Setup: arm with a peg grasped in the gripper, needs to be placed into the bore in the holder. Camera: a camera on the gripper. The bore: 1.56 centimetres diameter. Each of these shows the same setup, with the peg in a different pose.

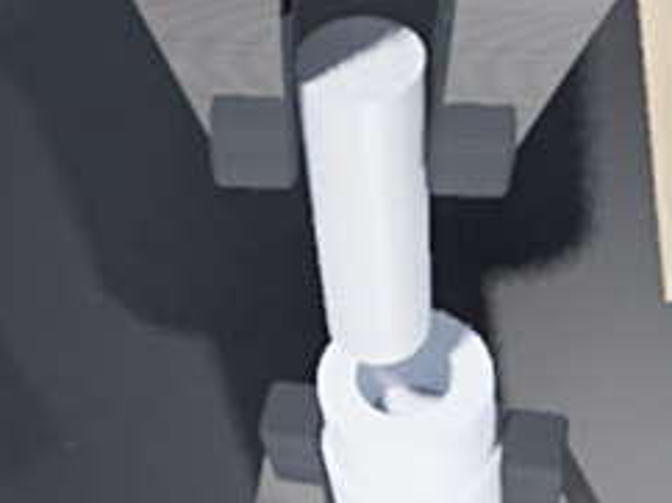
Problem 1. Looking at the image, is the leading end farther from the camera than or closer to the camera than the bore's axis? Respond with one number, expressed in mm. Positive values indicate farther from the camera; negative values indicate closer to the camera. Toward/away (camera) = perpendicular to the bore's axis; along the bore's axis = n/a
1.5
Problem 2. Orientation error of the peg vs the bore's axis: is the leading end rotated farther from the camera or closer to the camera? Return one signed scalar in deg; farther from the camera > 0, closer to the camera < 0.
2
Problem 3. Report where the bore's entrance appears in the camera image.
(404, 374)
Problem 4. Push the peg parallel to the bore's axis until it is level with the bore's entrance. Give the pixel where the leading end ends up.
(386, 368)

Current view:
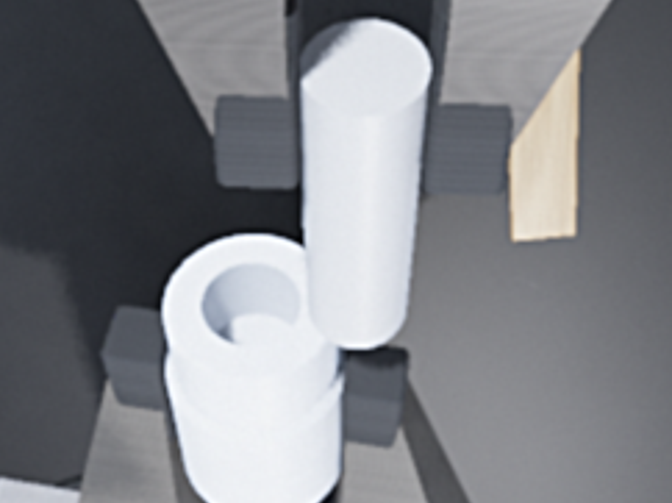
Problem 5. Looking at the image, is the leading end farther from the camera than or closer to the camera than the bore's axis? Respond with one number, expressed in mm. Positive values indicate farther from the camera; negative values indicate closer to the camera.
-3.3
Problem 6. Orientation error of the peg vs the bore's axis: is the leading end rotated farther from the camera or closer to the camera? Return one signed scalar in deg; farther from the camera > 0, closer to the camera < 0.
3
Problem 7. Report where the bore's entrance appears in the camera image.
(250, 303)
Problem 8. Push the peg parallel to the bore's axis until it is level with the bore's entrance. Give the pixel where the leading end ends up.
(356, 318)

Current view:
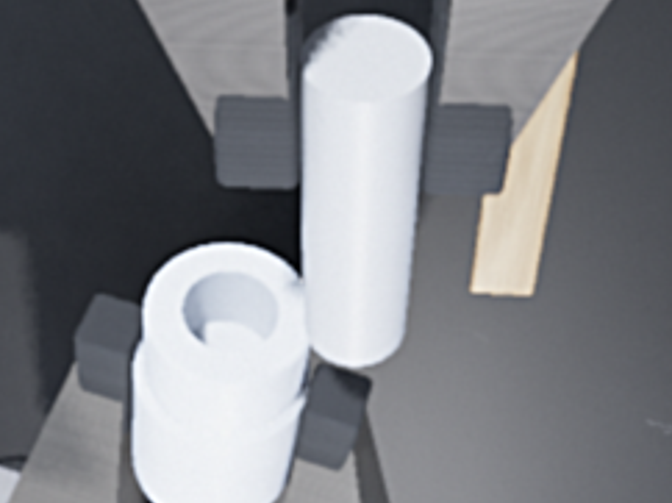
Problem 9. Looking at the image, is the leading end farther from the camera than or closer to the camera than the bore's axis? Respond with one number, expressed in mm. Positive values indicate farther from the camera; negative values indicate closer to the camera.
-5.3
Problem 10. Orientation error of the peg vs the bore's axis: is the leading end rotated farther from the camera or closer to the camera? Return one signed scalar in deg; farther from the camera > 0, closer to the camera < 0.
0
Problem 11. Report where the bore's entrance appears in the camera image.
(230, 310)
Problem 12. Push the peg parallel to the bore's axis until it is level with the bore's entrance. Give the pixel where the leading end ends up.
(343, 361)

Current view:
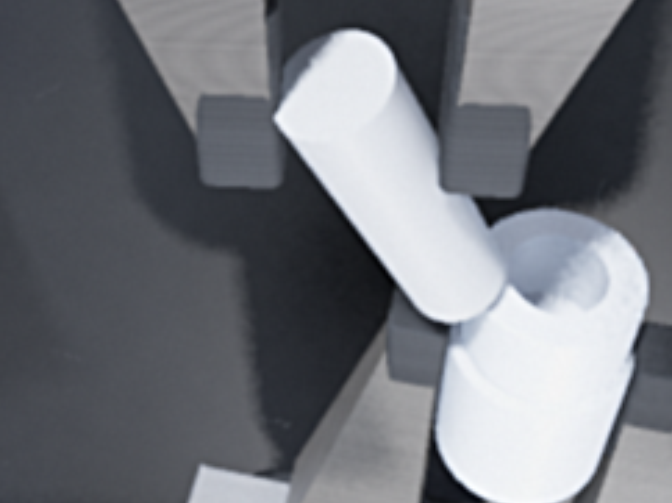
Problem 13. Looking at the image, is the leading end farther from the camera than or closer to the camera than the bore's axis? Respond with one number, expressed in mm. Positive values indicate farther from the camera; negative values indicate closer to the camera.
-6.7
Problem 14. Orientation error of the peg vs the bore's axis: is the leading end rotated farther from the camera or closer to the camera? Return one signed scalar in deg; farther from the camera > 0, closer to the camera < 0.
17
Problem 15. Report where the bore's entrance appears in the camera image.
(558, 274)
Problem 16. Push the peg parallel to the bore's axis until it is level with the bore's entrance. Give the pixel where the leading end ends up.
(454, 287)

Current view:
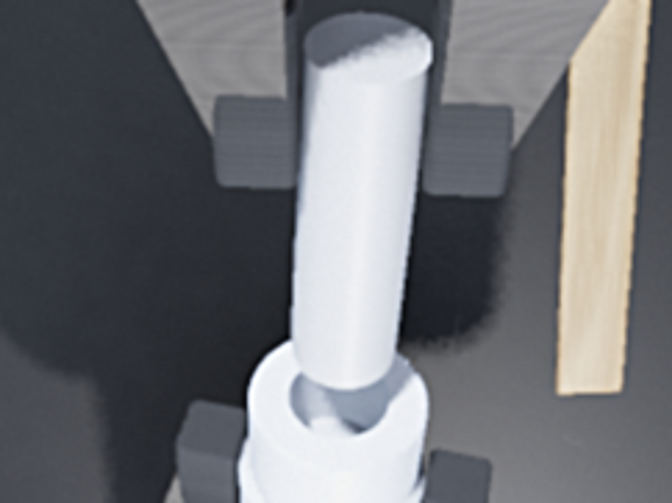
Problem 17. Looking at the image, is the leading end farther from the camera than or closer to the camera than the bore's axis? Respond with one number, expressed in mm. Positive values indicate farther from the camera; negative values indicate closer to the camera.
0.2
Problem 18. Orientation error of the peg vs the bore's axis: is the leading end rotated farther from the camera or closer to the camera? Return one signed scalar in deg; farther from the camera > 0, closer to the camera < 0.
0
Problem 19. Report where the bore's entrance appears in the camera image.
(338, 396)
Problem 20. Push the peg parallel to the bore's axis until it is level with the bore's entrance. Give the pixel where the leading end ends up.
(338, 396)

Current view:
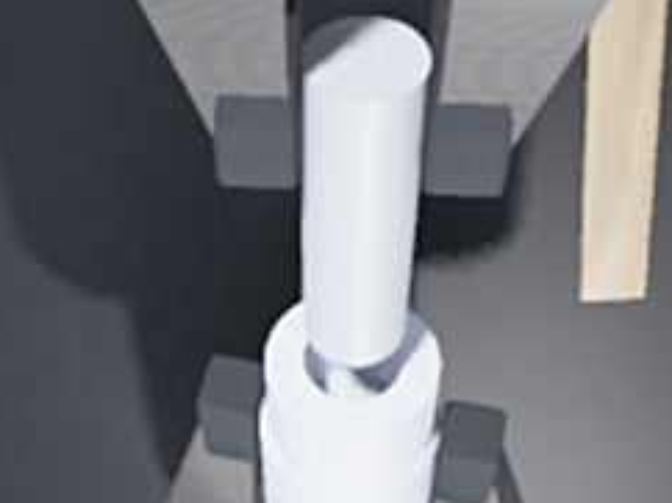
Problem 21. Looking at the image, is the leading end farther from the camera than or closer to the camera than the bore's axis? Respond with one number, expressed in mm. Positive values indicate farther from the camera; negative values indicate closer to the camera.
0.0
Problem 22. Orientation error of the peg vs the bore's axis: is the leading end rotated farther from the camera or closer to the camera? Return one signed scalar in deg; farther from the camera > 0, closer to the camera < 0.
0
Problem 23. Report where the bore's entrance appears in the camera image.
(352, 358)
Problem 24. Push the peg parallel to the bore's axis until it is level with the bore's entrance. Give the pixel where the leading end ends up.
(352, 358)

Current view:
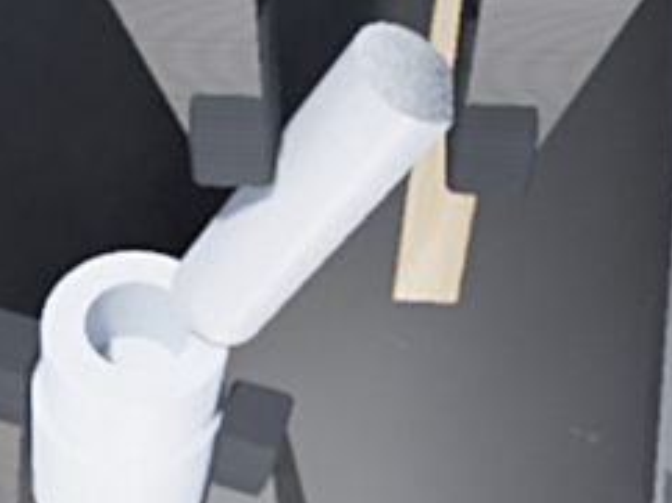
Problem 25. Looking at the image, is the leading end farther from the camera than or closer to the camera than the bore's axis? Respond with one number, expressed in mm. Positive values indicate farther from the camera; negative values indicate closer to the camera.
4.2
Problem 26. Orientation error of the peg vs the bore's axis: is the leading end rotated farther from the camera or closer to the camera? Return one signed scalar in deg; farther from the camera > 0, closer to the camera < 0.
0
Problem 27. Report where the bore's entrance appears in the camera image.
(138, 324)
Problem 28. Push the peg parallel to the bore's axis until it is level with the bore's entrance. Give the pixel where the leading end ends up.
(214, 311)
